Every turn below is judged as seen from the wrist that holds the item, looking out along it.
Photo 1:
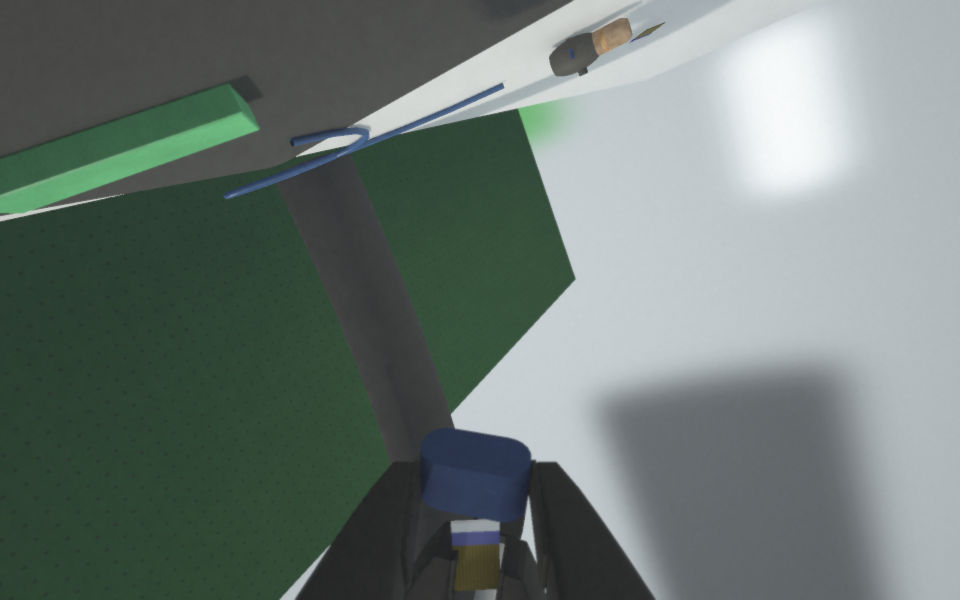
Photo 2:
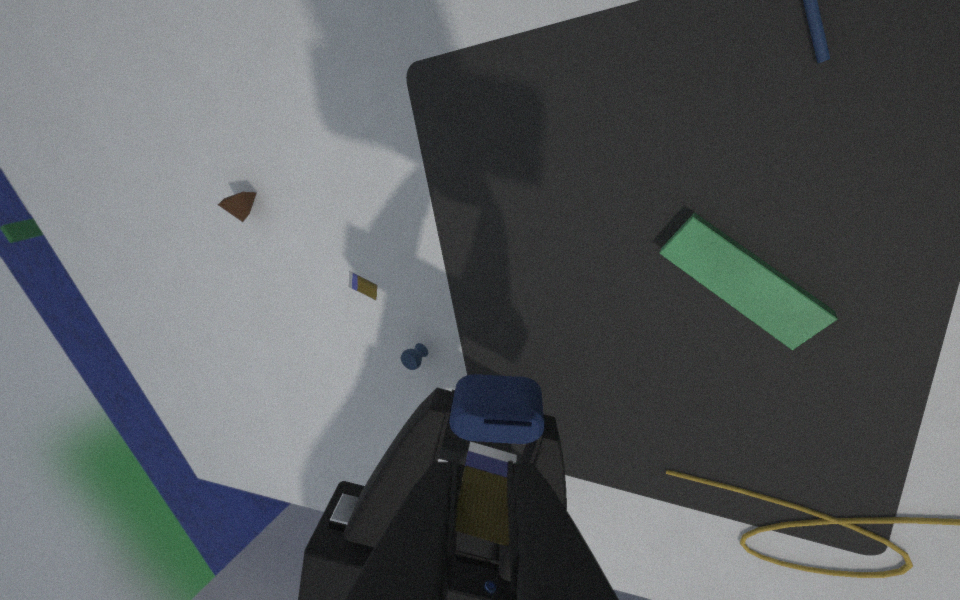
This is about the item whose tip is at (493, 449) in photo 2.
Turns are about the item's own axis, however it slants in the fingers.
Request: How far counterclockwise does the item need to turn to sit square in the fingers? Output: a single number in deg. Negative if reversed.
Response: 13.9
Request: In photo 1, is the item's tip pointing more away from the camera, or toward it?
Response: toward
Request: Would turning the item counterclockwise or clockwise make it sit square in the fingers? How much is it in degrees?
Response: 13.9 degrees counterclockwise
